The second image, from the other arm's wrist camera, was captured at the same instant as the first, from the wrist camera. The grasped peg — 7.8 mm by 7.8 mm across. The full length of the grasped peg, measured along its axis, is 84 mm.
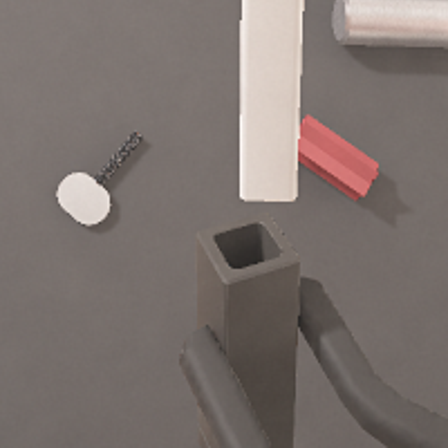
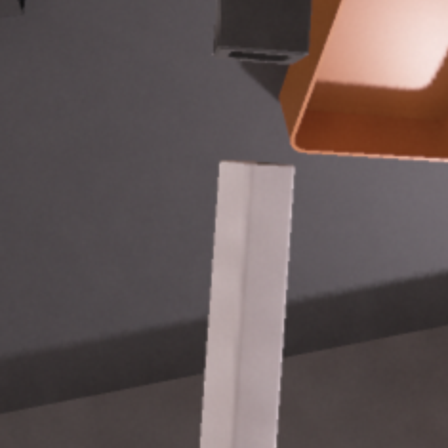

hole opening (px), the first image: (247, 244)

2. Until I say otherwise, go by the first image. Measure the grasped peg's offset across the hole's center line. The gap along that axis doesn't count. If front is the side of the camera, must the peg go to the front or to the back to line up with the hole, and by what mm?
To the back, 5.9 mm.

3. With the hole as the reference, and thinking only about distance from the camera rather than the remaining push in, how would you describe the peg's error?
Closer to the camera than the target
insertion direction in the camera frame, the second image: [0.06, -1.00, 0.04]
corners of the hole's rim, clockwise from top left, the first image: (211, 234), (261, 220), (285, 254), (232, 270)

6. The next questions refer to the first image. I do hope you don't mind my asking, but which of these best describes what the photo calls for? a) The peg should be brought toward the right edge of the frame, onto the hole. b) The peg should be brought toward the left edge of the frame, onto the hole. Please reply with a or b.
b

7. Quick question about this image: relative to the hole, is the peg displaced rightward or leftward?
It's displaced rightward.
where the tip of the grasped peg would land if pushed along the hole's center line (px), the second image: (263, 51)
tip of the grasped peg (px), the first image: (268, 184)

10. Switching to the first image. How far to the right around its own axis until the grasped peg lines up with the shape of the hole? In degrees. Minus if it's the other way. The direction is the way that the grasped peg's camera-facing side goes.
26

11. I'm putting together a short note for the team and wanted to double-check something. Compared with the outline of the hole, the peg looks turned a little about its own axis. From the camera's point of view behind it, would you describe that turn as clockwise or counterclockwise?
Clockwise
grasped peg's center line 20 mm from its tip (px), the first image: (271, 56)
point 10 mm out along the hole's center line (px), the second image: (254, 126)
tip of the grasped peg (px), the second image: (257, 162)
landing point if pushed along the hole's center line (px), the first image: (266, 272)
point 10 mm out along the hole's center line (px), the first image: (248, 188)
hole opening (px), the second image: (258, 57)

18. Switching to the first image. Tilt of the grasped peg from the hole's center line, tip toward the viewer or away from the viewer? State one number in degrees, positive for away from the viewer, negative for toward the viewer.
0

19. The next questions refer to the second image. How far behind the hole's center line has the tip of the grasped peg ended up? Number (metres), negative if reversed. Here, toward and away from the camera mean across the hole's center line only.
-0.0065
